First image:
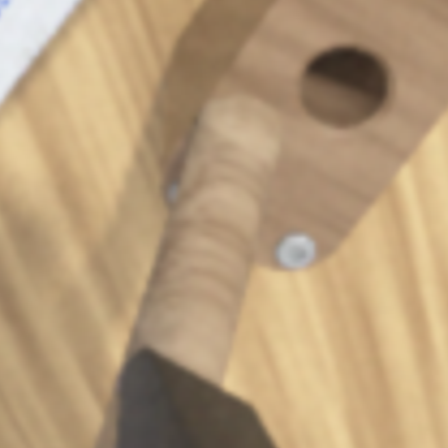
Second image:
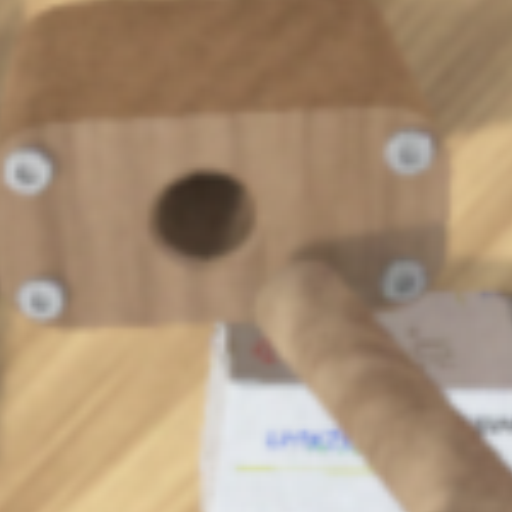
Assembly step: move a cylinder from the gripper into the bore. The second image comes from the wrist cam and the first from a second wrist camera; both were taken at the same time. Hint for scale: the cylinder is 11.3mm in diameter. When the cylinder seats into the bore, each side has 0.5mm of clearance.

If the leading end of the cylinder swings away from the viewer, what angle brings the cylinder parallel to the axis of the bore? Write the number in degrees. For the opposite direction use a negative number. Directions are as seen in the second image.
4
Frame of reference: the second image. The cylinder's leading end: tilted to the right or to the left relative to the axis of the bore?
Left
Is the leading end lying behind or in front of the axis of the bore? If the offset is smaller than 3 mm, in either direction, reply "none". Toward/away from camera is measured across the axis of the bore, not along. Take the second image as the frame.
Behind
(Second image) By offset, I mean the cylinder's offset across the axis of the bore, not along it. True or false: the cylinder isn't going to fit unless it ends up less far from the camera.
True
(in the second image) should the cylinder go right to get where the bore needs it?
no
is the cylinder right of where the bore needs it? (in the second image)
yes
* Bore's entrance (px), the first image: [344, 91]
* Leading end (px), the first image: [241, 127]
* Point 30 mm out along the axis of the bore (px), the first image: [374, 206]
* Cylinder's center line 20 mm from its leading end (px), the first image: [210, 238]
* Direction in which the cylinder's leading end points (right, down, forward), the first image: [0.22, -0.66, 0.72]
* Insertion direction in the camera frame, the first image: [0.01, -0.44, 0.90]
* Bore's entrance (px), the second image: [206, 220]
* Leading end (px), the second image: [296, 300]
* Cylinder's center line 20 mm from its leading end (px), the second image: [375, 392]
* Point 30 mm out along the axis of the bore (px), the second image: [220, 365]
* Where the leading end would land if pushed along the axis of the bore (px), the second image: [294, 285]
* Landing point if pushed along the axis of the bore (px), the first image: [240, 116]
